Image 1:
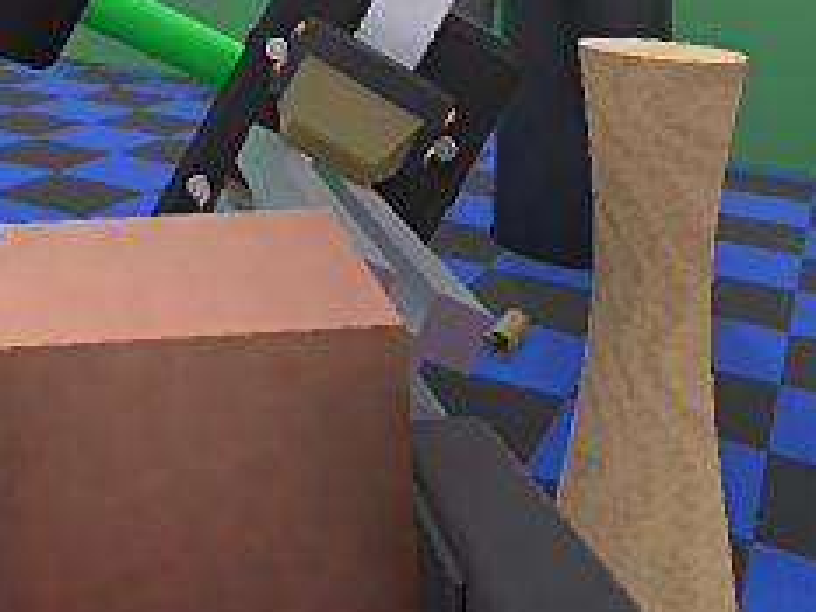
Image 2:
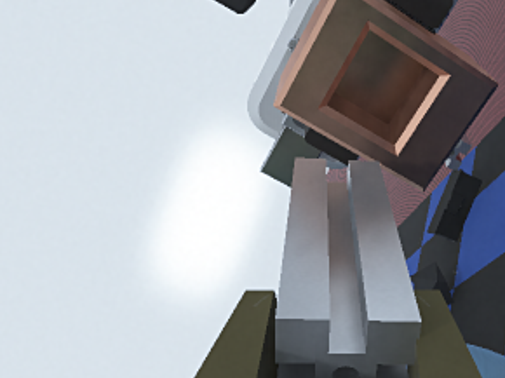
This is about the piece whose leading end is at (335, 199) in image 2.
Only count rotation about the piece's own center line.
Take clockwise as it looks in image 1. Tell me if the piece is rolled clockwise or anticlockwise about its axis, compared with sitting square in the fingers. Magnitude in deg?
anticlockwise, 4 degrees
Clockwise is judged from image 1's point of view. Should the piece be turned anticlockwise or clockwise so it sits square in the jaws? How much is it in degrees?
clockwise, 4 degrees
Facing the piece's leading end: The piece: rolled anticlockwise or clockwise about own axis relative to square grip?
anticlockwise
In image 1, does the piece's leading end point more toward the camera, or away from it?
toward
